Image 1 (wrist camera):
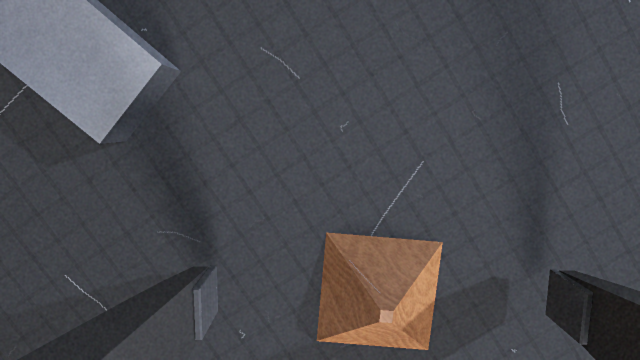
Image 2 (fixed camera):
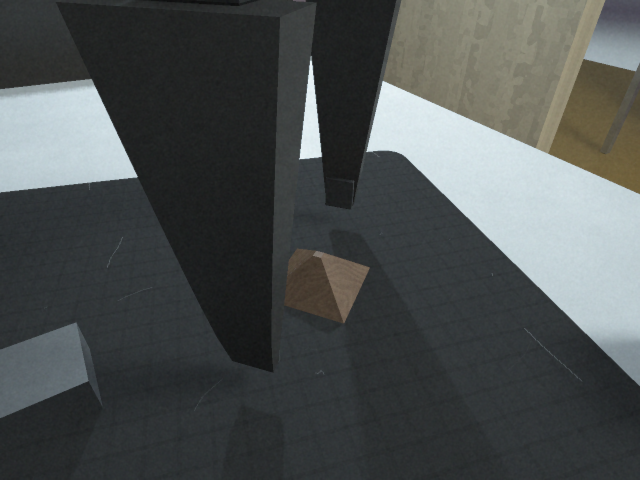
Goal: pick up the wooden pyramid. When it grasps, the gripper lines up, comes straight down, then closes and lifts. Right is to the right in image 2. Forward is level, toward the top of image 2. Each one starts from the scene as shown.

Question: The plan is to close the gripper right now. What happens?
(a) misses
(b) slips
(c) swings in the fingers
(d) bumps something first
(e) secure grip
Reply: b

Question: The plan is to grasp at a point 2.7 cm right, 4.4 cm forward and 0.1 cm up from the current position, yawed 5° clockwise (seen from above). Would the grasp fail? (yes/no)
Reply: yes

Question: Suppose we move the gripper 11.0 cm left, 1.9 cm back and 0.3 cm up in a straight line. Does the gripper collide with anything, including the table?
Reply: Yes.

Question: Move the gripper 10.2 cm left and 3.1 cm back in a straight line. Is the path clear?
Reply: No.
